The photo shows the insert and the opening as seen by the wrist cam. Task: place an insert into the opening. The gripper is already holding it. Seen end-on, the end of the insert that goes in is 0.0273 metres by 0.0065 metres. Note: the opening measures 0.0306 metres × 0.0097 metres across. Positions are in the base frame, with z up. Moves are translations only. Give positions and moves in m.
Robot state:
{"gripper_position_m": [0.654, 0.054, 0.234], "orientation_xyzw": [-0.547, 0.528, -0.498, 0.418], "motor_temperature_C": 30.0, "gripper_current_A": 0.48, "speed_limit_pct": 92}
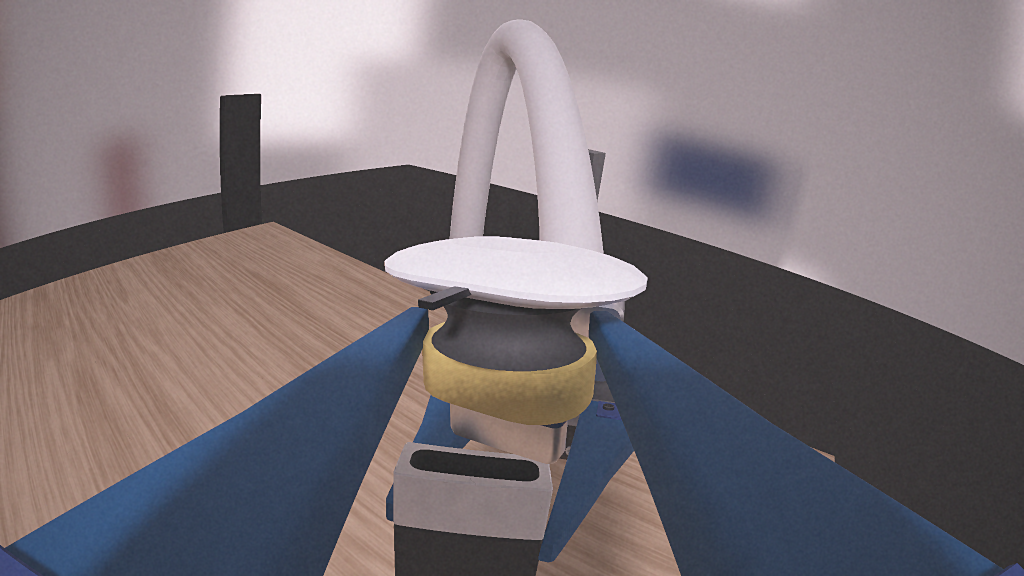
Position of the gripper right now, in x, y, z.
[0.654, 0.054, 0.234]
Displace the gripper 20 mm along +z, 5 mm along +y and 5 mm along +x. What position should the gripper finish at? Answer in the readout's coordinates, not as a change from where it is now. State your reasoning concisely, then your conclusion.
Now at [0.654, 0.054, 0.234]
Move by [0.005, 0.005, 0.020]
x: 0.654 + 0.005 = 0.659
y: 0.054 + 0.005 = 0.059
z: 0.234 + 0.020 = 0.254
=> [0.659, 0.059, 0.254]
